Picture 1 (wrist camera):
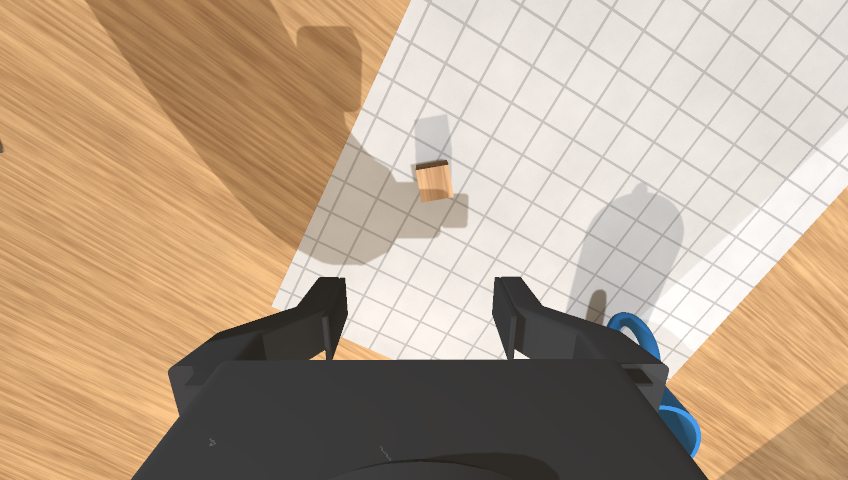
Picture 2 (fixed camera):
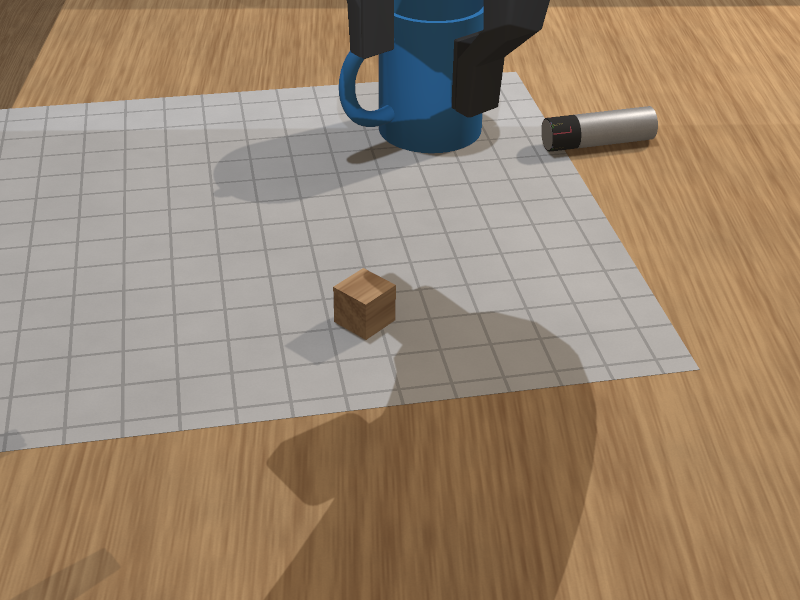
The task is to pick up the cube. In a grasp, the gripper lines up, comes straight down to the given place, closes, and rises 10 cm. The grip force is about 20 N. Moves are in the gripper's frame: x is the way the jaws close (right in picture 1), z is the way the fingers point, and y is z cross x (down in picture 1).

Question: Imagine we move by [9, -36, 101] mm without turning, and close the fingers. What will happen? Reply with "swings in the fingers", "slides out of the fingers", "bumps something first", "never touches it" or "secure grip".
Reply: never touches it
